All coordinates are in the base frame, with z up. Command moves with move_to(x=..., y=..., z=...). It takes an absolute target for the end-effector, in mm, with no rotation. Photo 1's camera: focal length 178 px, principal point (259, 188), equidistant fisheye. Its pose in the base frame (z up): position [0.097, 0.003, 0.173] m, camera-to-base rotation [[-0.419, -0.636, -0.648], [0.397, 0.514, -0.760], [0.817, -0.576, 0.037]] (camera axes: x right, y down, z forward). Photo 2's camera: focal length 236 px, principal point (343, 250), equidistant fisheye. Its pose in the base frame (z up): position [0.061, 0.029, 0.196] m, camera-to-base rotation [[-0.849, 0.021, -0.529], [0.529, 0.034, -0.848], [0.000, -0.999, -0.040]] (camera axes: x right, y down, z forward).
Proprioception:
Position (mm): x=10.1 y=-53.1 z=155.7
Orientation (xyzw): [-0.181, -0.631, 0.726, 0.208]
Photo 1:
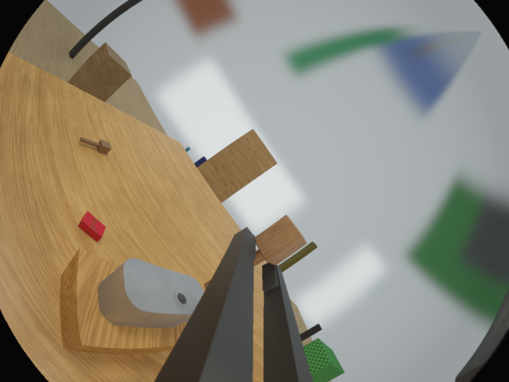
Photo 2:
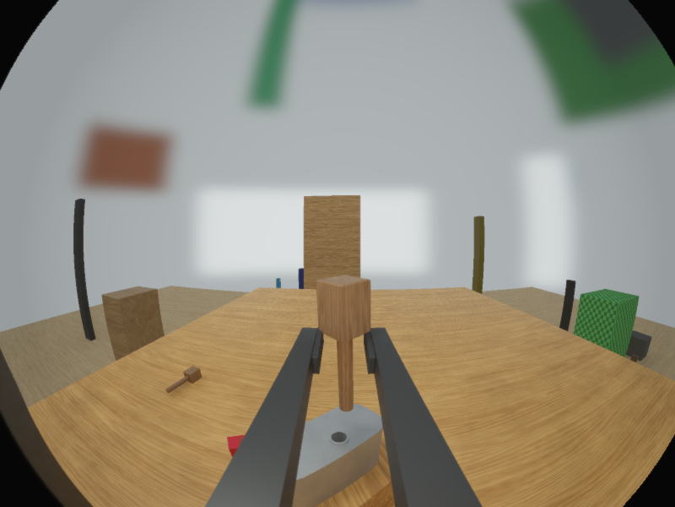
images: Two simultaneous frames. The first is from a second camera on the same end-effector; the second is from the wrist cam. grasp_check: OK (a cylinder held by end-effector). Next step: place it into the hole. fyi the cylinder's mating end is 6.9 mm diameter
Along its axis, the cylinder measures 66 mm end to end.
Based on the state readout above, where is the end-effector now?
x=10.1 y=-53.1 z=155.7
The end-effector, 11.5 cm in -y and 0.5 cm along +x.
move_to(x=15.1, y=-168.1, z=155.7)
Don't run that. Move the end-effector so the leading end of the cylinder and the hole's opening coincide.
move_to(x=15.4, y=-51.8, z=137.8)
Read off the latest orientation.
[-0.181, -0.631, 0.726, 0.208]
